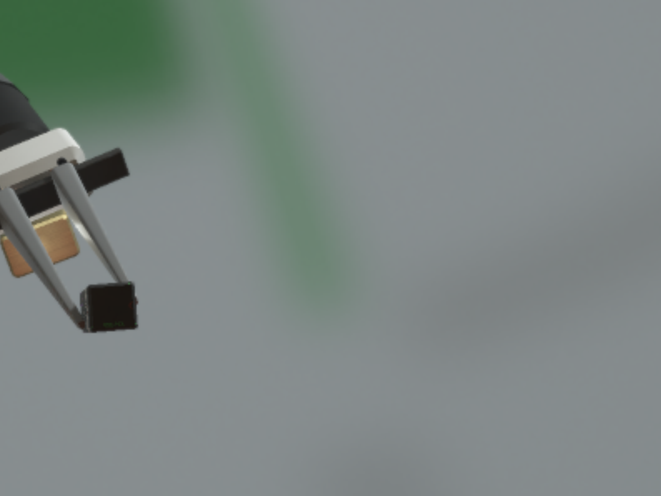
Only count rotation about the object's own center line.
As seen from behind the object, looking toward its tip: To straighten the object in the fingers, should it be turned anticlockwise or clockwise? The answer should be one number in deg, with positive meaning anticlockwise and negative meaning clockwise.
-19
